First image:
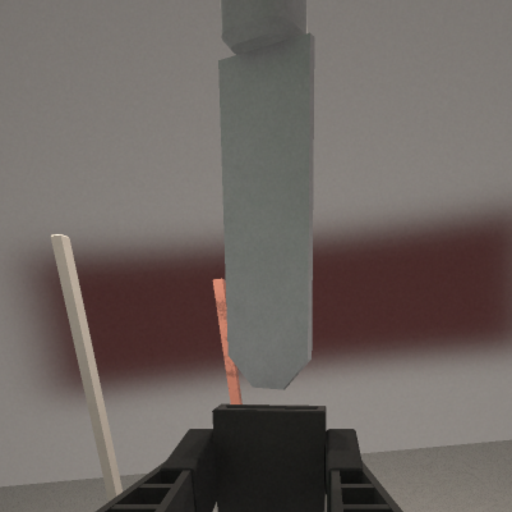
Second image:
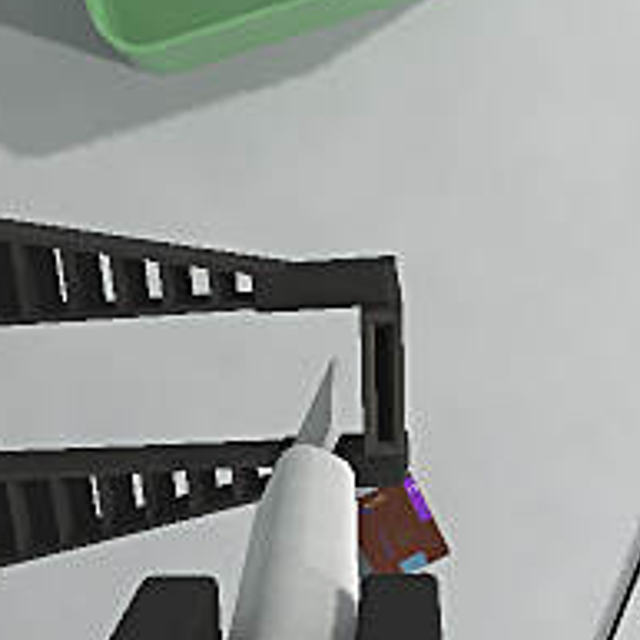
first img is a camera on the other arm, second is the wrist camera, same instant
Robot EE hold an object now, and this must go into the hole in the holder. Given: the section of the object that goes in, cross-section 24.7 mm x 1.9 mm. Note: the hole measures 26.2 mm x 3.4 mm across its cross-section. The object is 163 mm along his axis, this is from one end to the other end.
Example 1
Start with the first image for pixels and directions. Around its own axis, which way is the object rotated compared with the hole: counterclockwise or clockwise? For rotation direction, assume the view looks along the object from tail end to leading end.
clockwise

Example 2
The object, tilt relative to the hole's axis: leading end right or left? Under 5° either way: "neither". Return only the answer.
neither

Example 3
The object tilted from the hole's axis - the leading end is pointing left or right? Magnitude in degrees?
1° left

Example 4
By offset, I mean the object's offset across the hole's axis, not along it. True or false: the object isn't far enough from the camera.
True

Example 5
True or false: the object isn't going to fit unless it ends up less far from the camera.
False

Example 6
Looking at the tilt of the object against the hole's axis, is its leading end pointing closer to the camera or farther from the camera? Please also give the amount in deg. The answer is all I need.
1° closer

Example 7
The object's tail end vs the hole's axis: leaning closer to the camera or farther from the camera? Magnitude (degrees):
1° farther

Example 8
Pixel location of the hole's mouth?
x=270, y=407

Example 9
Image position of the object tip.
x=268, y=388

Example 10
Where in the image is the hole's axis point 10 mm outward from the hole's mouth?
x=269, y=372

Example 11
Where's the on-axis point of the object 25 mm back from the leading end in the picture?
x=267, y=286

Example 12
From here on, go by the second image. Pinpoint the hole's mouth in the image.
x=383, y=385

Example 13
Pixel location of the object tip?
x=314, y=402

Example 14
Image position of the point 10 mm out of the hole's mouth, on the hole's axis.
x=383, y=394

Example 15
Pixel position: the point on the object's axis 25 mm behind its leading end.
x=312, y=428

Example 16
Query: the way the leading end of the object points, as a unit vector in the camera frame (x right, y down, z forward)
[-0.03, -0.37, 0.93]

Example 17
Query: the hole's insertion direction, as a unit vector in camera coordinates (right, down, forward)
[0.00, -0.37, 0.93]

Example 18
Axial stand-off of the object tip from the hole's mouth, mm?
8 mm

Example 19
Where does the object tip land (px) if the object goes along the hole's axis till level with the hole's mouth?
x=316, y=395

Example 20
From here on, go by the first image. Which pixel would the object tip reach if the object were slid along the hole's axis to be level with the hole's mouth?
x=269, y=417

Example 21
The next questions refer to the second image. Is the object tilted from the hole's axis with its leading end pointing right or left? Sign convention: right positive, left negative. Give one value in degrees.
-1

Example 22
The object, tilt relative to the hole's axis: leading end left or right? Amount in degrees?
1° left
